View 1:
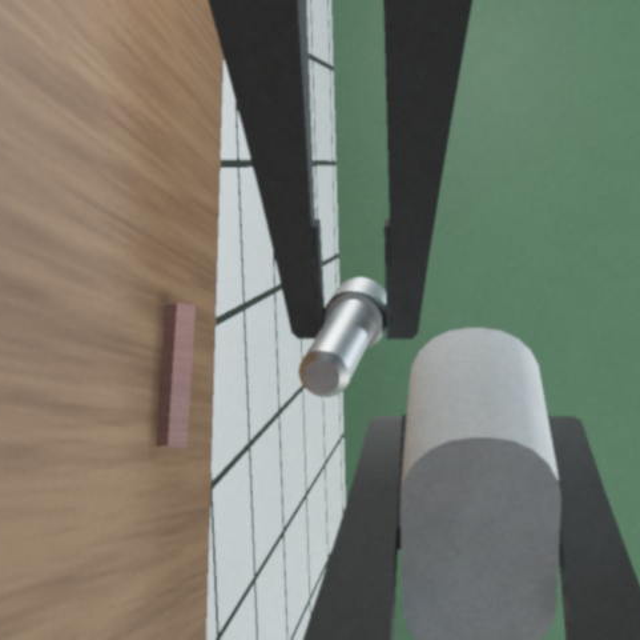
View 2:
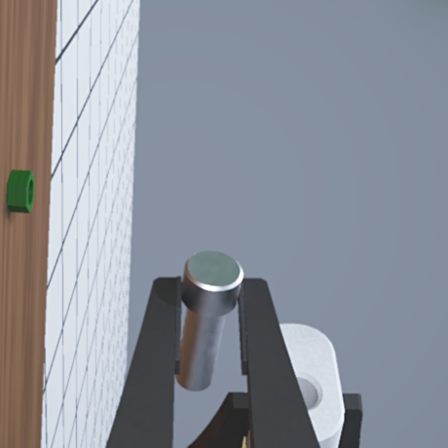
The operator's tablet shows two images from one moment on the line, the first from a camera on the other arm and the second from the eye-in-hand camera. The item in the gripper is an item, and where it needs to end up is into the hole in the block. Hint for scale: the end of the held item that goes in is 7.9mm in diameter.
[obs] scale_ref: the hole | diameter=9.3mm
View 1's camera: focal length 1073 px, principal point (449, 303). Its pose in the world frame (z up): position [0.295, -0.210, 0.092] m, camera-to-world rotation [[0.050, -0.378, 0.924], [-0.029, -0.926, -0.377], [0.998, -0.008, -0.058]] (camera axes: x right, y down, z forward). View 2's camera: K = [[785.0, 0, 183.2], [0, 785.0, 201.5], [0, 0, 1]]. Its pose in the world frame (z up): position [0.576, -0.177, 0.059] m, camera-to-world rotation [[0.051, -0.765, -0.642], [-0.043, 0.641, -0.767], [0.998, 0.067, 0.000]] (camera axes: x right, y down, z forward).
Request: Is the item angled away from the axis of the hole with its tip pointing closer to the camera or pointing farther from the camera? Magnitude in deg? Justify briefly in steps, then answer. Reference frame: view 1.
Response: Tip at (321, 376)
30 mm back along its center line: (359, 310)
If it were straight, that would be at (340, 302)
The difference has a component of 5.7 px farther from the camera
At about 5.21 px/mm, that's 5.7 / 5.21 = 1.1 mm
Its tail end leans asin(1.1 / 30) = 2° that way, so its tip points closer to the camera
Answer: Closer, 2°
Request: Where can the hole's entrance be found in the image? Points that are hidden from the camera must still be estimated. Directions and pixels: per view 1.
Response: (472, 403)
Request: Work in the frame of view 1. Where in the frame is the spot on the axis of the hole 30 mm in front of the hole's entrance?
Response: (469, 322)
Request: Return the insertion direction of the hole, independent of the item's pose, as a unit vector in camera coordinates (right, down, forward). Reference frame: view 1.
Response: [0.00, 0.38, -0.93]
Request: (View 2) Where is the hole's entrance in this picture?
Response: (297, 391)
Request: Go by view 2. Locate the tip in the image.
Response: (193, 380)
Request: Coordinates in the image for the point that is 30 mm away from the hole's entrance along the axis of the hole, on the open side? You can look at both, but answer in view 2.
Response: (311, 296)
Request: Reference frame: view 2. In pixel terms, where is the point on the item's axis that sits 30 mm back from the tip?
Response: (212, 276)
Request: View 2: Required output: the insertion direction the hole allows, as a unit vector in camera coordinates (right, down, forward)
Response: [0.00, 0.77, 0.64]
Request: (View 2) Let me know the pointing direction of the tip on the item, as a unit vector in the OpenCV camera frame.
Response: [-0.12, 0.79, 0.60]
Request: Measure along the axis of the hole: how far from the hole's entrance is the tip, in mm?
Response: 5.5 mm
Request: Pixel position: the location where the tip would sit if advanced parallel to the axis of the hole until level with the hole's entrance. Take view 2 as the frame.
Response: (192, 396)
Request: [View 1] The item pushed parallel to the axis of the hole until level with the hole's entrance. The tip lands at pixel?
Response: (317, 393)
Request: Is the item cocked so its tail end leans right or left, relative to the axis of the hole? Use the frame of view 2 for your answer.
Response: Right
